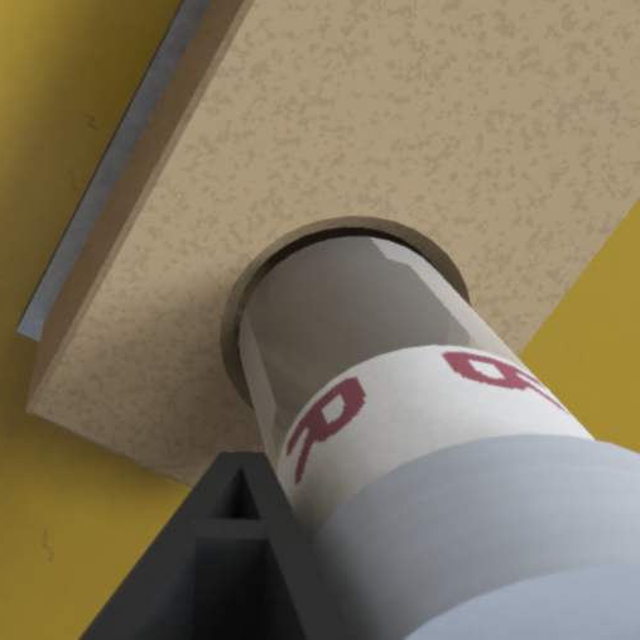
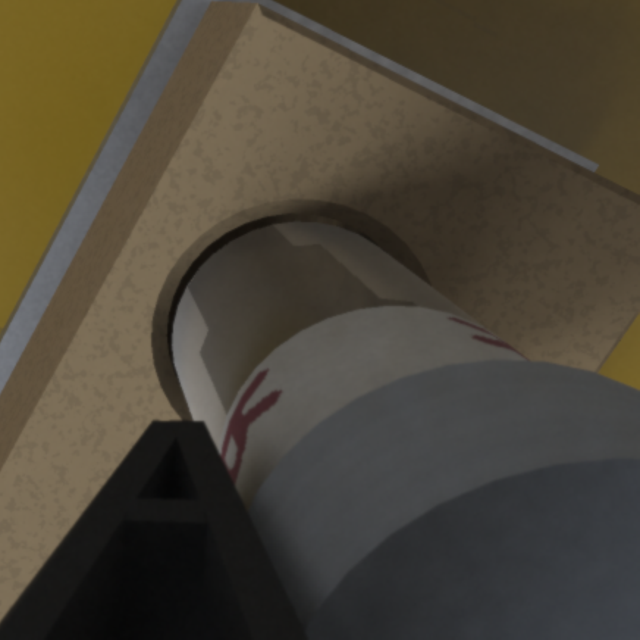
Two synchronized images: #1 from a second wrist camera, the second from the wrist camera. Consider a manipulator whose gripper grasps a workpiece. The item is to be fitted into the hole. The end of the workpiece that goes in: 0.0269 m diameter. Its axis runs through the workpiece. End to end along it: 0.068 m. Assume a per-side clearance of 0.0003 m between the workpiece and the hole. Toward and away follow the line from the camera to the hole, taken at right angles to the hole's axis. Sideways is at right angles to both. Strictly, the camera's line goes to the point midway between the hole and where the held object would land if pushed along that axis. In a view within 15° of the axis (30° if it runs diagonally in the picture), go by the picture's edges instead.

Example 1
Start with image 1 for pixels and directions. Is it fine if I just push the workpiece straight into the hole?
Yes. It's lined up and straight, so push it straight in.
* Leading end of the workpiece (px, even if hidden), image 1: [344, 333]
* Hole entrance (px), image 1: [343, 333]
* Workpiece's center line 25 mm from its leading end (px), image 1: [397, 430]
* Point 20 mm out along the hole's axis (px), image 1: [384, 406]
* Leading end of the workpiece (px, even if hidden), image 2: [292, 337]
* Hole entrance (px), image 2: [292, 336]
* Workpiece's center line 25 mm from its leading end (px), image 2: [356, 423]
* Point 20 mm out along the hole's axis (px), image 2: [341, 402]
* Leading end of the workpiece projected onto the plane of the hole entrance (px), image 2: [292, 336]
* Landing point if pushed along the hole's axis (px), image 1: [344, 333]
